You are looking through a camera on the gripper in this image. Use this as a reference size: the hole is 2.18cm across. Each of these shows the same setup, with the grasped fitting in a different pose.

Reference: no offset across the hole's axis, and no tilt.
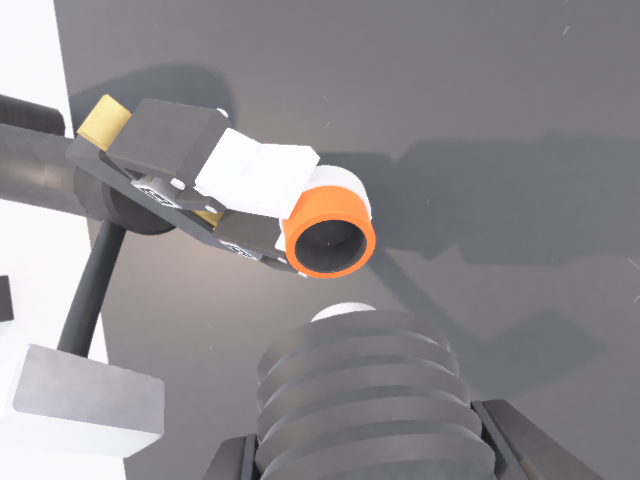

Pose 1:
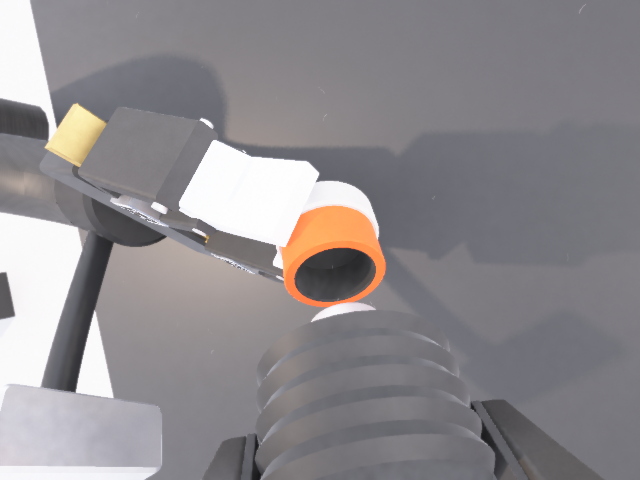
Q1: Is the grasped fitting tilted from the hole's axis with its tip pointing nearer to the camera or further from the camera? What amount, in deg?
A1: Further, 2°
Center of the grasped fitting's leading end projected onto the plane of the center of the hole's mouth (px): (336, 283)

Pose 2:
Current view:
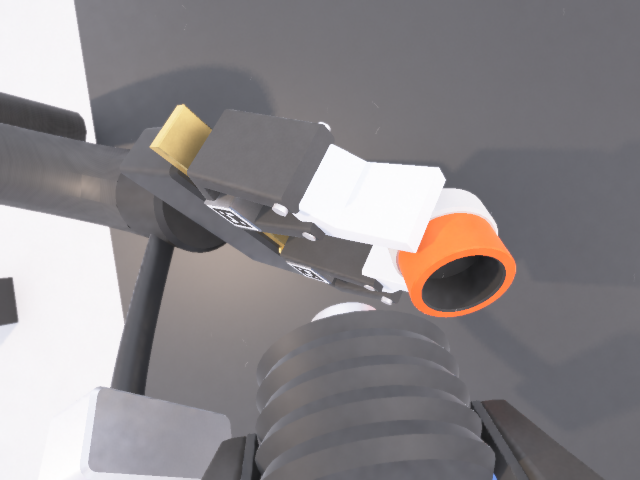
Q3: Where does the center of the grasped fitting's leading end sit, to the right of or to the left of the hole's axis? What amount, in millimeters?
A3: Left, 32 mm
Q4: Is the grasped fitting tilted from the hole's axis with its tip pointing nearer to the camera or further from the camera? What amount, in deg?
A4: 0°
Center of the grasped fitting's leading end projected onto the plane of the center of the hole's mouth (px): (341, 305)

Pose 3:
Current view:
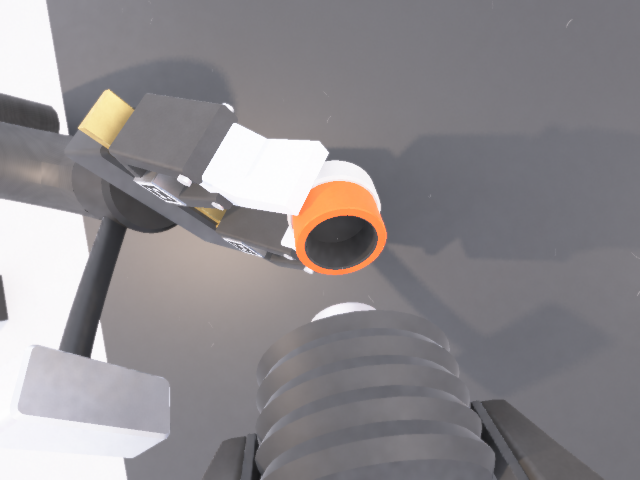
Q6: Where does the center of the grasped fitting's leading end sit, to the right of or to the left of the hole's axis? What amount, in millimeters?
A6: Left, 4 mm
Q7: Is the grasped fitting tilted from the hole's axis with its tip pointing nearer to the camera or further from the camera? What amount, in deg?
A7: Further, 1°
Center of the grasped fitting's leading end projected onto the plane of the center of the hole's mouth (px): (329, 249)

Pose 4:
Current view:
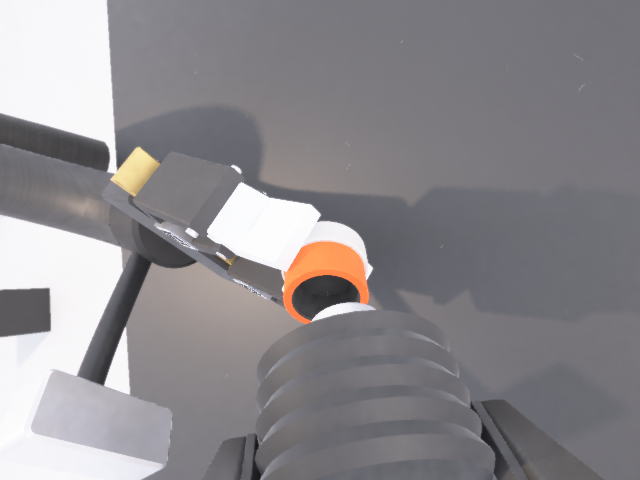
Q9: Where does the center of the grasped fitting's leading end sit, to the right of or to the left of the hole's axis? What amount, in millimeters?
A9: Right, 5 mm
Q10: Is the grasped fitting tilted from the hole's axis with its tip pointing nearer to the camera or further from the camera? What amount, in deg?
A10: Nearer, 4°
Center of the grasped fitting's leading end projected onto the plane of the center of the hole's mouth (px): (339, 262)

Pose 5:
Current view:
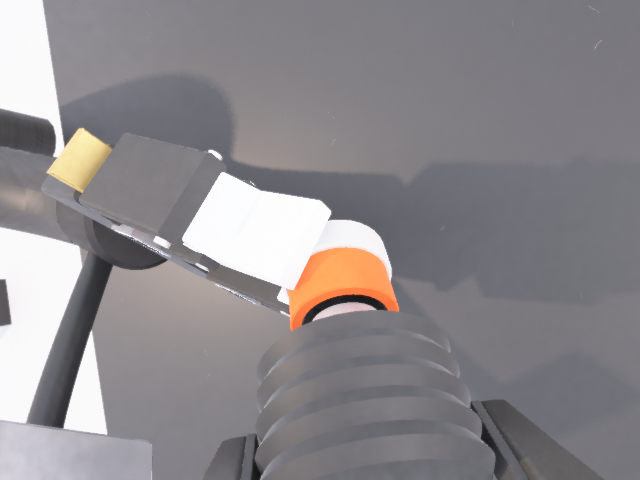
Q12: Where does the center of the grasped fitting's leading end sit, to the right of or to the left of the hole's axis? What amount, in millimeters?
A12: 0 mm
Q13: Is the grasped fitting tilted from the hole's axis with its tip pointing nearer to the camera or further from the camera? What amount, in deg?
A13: 0°
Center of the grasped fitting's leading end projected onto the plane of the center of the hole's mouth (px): (345, 322)
